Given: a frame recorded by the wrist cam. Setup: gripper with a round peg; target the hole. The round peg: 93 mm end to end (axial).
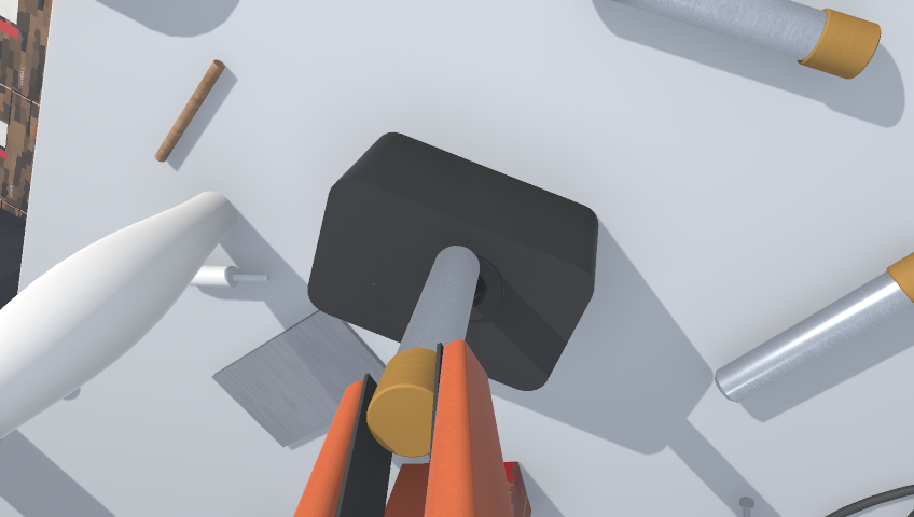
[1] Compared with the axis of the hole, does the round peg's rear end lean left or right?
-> right

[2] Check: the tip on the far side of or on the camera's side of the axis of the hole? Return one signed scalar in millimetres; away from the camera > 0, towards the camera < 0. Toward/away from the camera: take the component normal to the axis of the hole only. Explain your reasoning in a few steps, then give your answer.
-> Tip at (457, 265), hole at (464, 288)
Gap along the axis ≈ 1.3 mm
Pushed straight in, it lands at (458, 263)
Its miss has a component of 20.8 px towards the camera
Scale that way ≈ 2.43 px/mm
Offset = 20.8 / 2.43 = 8.6 mm
So: -8.6

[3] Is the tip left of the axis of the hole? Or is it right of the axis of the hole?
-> left

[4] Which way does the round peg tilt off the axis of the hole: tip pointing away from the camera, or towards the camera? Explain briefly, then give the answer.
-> Tip at (457, 265)
50 mm back along its center line: (437, 330)
If it were straight, that would be at (417, 356)
The difference has a component of 29.3 px towards the camera
At about 2.88 px/mm, that's 29.3 / 2.88 = 10.2 mm
Its rear end leans asin(10.2 / 50) = 12° that way, so its tip points away from the camera
So: away

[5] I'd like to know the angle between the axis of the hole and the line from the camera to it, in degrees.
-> 34

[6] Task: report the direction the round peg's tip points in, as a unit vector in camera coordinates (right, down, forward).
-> [0.09, -0.33, 0.94]

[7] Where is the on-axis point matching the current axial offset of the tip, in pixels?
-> (464, 290)
